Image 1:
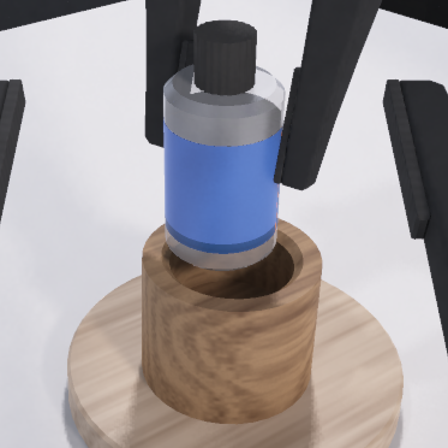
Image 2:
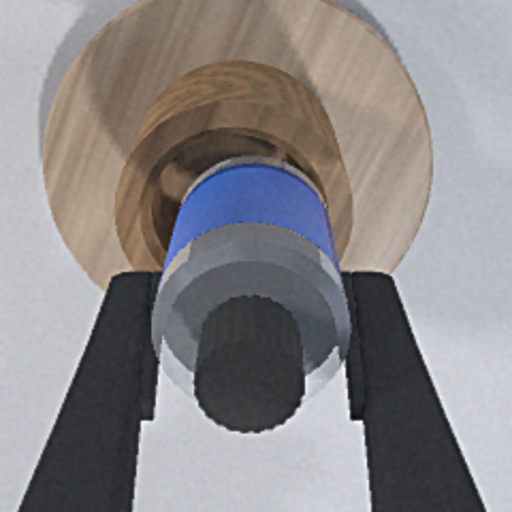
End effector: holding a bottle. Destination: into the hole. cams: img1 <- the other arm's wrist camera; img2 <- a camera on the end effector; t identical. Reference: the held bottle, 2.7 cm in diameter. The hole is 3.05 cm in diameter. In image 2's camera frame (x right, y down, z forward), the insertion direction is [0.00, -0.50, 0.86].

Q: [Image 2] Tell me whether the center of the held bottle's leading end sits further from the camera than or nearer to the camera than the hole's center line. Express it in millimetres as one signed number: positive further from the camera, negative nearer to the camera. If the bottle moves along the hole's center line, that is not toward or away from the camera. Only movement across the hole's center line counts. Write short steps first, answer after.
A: Image 2: leading end at [253, 224], hole at [233, 216]
Image 1: leading end at [220, 241], hole at [232, 255]
Let g be the gap along the axis, d the offset away from image 2's camera, and s the offset to the right in image 2
s ≈ 3.6 mm
In image 2 it looks 1.2 mm out along the axis: 0.4 g + 0.92 d - 0.03 s = 1.2
In image 1 it looks 3.2 mm out along the axis: 0.83 g + 0.48 d + 0.28 s = 3.2
Solving: g = 2.4 mm, d = 0.4 mm
So: +0.4

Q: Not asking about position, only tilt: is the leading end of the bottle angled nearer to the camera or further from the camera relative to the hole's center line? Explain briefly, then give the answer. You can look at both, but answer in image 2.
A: Leading end at [253, 224]
50 mm back along its center line: [249, 366]
If it were straight, that would be at [252, 384]
The difference has a component of 17.5 px nearer to the camera
At about 6.51 px/mm, that's 17.5 / 6.51 = 2.7 mm
Its back end leans asin(2.7 / 50) = 3° that way, so its leading end points further from the camera
So: Further

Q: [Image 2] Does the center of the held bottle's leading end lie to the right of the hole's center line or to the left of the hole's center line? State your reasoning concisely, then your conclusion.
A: Leading end at [253, 224], hole at [233, 216]
Gap along the axis ≈ 2.4 mm
Pushed straight in, it lands at [253, 219]
Its miss has a component of 20.1 px to the right
Scale that way ≈ 5.5 px/mm
Offset = 20.1 / 5.5 = 3.7 mm
So: Right
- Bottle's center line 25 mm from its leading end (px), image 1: [222, 152]
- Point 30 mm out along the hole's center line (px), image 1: [238, 145]
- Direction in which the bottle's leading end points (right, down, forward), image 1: [-0.01, 0.88, 0.48]
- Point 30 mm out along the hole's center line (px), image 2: [228, 296]
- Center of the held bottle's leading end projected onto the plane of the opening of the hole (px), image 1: [220, 249]
